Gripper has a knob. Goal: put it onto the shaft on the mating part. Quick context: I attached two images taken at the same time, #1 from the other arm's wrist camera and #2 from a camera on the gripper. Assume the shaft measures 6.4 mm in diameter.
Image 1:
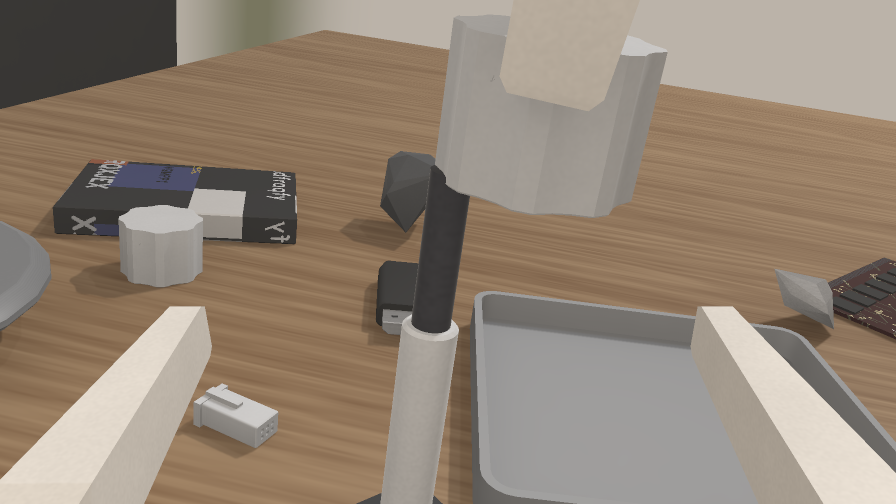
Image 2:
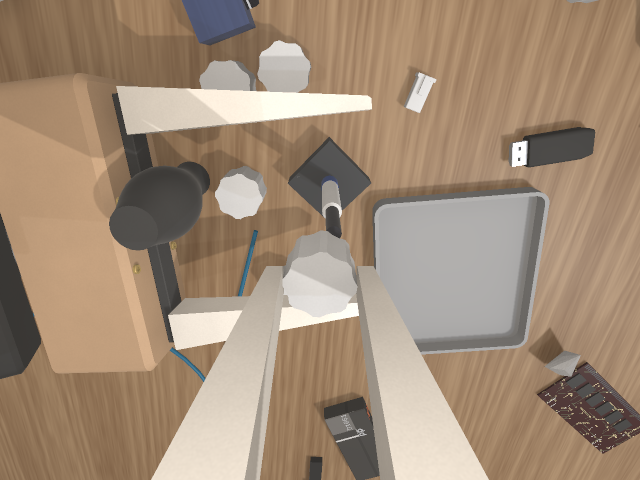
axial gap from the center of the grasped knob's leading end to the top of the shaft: 2 mm
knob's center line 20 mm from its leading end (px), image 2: [319, 285]
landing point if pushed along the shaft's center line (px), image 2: [320, 259]
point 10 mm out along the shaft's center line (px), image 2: [334, 243]
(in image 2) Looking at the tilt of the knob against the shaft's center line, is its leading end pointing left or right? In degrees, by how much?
right, 1°
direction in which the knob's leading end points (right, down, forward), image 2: [0.02, -0.40, 0.92]
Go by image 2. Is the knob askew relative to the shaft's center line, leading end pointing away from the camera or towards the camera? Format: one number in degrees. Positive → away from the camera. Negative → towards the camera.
0
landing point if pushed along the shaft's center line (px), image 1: [529, 193]
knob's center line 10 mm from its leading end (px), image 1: [545, 111]
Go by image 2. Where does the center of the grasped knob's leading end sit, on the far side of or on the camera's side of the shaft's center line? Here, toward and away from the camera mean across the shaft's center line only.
far side
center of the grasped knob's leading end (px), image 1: [531, 181]
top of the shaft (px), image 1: [451, 170]
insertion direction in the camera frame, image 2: [0.00, -0.40, 0.92]
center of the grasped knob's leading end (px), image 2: [320, 261]
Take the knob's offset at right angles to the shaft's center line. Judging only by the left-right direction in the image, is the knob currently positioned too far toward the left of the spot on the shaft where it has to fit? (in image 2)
Yes
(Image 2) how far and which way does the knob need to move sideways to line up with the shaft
6 mm right
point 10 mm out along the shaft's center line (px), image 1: [461, 103]
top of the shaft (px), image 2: [333, 233]
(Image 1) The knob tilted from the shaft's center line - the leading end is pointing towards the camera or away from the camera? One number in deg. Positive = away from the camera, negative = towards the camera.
1
